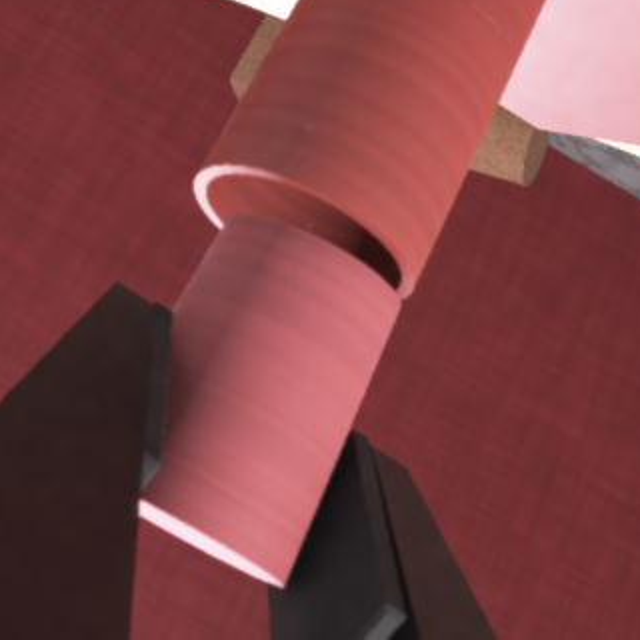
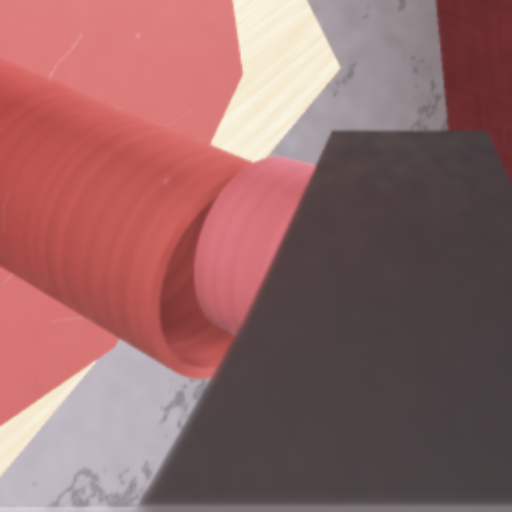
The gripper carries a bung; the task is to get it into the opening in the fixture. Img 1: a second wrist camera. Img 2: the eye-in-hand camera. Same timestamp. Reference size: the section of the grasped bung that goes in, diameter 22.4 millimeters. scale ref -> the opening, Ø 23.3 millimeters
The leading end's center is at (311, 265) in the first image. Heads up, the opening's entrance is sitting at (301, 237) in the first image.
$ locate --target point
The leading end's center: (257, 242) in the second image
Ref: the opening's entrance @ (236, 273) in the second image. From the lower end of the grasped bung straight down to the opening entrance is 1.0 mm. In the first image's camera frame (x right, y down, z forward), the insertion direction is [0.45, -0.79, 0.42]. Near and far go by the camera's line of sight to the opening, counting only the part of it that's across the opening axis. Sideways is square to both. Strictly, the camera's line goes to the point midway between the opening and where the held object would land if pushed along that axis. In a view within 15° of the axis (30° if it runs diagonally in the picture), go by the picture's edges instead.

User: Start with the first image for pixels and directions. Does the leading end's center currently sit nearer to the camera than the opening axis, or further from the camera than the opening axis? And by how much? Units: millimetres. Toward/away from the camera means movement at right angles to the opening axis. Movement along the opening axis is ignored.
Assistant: 4 mm further
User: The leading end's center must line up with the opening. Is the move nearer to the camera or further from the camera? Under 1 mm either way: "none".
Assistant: nearer
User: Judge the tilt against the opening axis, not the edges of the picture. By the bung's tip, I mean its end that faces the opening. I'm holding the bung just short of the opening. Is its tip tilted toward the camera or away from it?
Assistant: Toward the camera.
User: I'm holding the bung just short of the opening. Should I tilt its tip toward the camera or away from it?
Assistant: Away from the camera.
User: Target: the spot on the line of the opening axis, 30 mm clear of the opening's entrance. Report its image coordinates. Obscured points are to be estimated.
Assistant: (170, 492)
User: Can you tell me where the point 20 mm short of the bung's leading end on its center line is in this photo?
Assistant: (227, 431)
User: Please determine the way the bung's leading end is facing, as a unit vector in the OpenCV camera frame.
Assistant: [0.46, -0.82, 0.35]
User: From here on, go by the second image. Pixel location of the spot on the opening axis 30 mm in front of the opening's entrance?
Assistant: (436, 374)
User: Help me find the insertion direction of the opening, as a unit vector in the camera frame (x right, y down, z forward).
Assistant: [-0.78, -0.23, 0.58]
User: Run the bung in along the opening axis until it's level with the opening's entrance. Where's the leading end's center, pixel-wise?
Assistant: (251, 240)
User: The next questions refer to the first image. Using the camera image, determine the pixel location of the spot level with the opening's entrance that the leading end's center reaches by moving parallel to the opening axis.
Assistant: (315, 257)
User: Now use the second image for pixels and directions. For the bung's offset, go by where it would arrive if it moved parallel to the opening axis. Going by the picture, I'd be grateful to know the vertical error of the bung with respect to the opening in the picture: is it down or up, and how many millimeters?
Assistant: Up, 4 mm
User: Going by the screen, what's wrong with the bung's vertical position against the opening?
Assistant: It's high
